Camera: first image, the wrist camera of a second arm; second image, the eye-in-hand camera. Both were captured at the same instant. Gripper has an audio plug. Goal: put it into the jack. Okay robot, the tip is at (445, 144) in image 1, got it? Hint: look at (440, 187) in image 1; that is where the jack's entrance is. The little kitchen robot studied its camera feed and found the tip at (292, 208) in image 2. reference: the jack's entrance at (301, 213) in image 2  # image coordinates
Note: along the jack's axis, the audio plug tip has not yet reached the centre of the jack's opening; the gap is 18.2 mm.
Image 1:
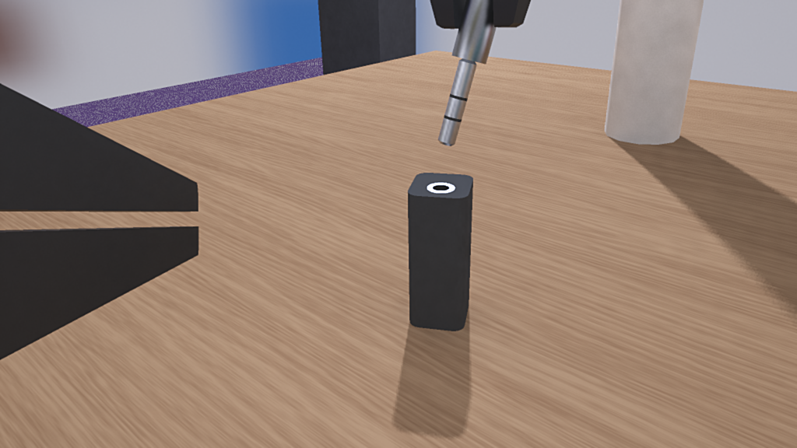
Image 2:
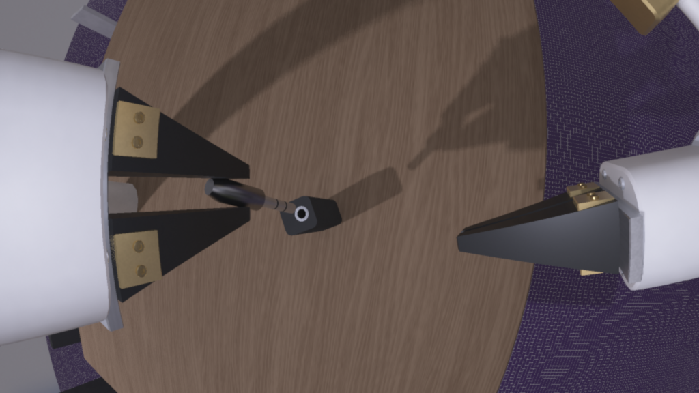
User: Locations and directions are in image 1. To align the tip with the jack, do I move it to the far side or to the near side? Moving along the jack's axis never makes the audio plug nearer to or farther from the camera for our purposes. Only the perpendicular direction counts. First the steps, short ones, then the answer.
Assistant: Image 1: tip at (445, 144), jack at (440, 187)
Image 2: tip at (292, 208), jack at (301, 213)
Let g be the gap along the axis, d the offset away from image 1's camera, and s the offset to the right in image 1
s ≈ 1.6 mm
In image 1 it looks 15.6 mm out along the axis: 0.93 g + 0.37 d = 15.6
In image 2 it looks 5.4 mm out along the axis: 0.42 g + 0.8 d + 0.43 s = 5.4
Solving: g = 18.2 mm, d = -3.7 mm
Answer: Far side
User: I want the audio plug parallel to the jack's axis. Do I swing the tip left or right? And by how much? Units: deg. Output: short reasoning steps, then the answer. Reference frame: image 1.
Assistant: Tip at (445, 144)
30 mm back along its center line: (468, 59)
If it were straight, that would be at (446, 58)
The difference has a component of 22.2 px right
At about 2.96 px/mm, that's 22.2 / 2.96 = 7.5 mm
Its tail end leans asin(7.5 / 30) = 14° that way, so its tip points left
Answer: Right, 14°
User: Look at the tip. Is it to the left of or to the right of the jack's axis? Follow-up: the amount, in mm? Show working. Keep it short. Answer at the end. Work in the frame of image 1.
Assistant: Tip at (445, 144), jack at (440, 187)
Gap along the axis ≈ 18.2 mm
Pushed straight in, it lands at (445, 191)
Its miss has a component of 4.2 px right
Scale that way ≈ 2.69 px/mm
Offset = 4.2 / 2.69 = 1.6 mm
Answer: Right, 1.6 mm
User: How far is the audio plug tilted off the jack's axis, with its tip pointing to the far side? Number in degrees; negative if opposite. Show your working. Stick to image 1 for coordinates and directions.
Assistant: If it were straight, the audio plug would be seen about 72° from end-on
It's seen about 82° from end-on
Its tail end leans 82 - 72 = 10° to the far side, so its tip points to the near side
Answer: -10
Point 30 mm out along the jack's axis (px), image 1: (441, 109)
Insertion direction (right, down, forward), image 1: [0.02, 0.91, 0.42]
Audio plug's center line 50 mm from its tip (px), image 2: (228, 192)
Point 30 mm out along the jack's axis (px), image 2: (280, 213)
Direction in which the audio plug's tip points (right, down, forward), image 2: [0.51, 0.20, 0.84]
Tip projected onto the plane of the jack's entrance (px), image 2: (304, 209)
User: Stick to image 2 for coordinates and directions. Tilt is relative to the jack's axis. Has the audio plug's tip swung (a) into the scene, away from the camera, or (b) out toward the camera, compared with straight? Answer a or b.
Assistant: b
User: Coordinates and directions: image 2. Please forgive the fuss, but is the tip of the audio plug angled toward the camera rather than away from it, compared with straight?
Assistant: Yes
